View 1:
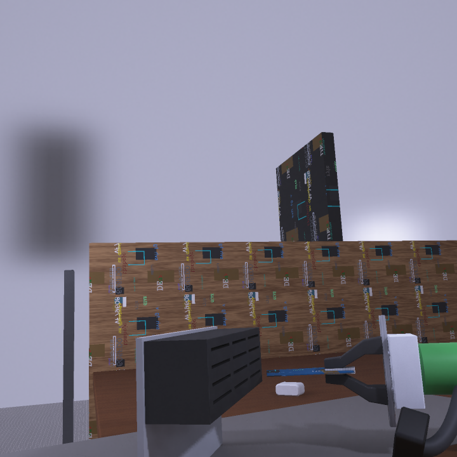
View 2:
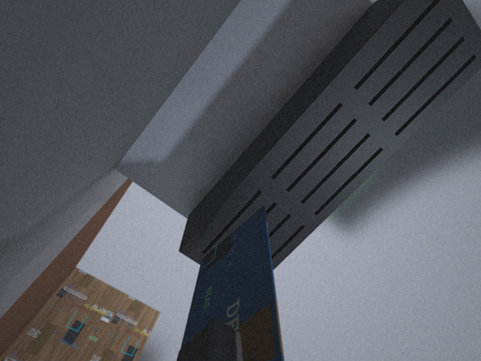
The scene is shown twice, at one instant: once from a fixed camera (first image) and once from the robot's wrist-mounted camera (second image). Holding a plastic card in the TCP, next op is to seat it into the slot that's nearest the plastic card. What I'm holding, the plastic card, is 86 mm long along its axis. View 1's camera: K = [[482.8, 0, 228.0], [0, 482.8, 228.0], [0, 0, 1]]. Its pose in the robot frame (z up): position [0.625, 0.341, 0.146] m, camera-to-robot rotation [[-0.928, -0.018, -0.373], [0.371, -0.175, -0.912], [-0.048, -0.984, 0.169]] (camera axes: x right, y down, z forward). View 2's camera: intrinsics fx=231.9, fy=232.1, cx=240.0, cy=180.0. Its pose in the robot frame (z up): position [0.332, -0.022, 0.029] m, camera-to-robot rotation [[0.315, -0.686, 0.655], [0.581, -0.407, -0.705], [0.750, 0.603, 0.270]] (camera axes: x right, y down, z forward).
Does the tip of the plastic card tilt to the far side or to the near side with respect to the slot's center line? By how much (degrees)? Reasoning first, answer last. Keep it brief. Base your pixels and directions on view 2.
Tip at (231, 234)
50 mm back along its center line: (222, 319)
If it were straight, that would be at (238, 306)
The difference has a component of 13.6 px to the far side
At about 2.04 px/mm, that's 13.6 / 2.04 = 6.7 mm
Its rear end leans asin(6.7 / 50) = 8° that way, so its tip points to the near side
Final answer: near side, 8 degrees
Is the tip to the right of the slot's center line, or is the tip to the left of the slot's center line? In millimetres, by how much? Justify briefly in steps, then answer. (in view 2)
Tip at (231, 234), slot at (230, 223)
Gap along the axis ≈ 11.8 mm
Pushed straight in, it lands at (230, 224)
Its miss has a component of 0.8 px left
Scale that way ≈ 1.61 px/mm
Offset = 0.8 / 1.61 = 0.5 mm
Final answer: left, 0.5 mm
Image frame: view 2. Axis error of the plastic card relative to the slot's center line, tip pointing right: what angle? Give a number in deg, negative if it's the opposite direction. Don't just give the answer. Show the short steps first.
Tip at (231, 234)
50 mm back along its center line: (222, 319)
If it were straight, that would be at (238, 306)
The difference has a component of 16.7 px left
At about 2.67 px/mm, that's 16.7 / 2.67 = 6.3 mm
Its rear end leans asin(6.3 / 50) = 7° that way, so its tip points right
Final answer: 7
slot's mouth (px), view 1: (255, 373)
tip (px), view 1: (266, 373)
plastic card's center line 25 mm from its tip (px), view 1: (290, 372)
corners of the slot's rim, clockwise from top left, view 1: (249, 376), (260, 369), (260, 371), (250, 378)
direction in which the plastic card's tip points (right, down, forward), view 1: [-1.00, 0.07, 0.06]
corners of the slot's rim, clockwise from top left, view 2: (259, 189), (262, 192), (204, 254), (201, 252)
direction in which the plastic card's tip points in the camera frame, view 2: [0.03, -0.45, 0.89]
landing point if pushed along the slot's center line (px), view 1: (255, 373)
